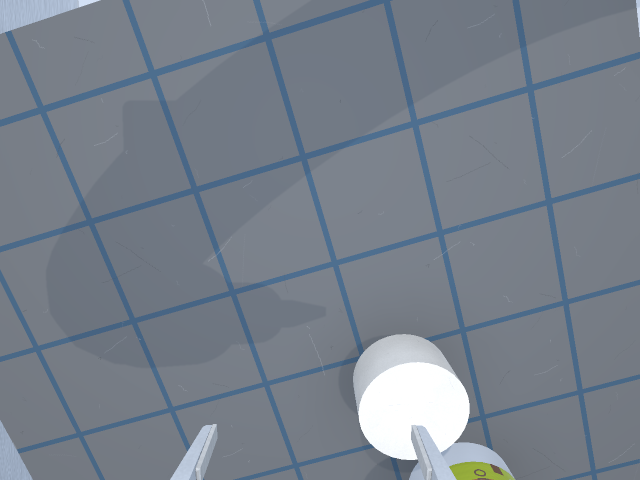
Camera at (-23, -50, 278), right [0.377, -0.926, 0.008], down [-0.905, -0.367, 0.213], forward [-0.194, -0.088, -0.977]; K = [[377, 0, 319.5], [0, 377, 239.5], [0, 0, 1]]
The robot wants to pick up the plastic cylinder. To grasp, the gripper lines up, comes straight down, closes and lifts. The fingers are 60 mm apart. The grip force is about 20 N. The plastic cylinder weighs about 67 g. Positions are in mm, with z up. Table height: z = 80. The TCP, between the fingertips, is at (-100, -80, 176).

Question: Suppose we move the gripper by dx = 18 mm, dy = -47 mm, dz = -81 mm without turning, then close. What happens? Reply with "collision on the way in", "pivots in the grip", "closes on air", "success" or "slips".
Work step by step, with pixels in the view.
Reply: Open fingertips: (354, 322) and (469, 322)
Their height above the table: 15 mm
Way in: clear.
Between the pads: nothing. They close 11 mm to the side of it.
Answer: closes on air

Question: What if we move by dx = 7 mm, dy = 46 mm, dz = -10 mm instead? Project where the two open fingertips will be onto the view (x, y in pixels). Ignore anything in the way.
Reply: (94, 343) and (282, 344)

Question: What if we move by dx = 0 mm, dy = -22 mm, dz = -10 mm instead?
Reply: (286, 430) and (461, 430)

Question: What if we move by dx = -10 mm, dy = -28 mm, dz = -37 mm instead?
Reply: (297, 408) and (440, 409)

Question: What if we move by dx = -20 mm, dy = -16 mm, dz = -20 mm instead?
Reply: (255, 449) and (415, 449)
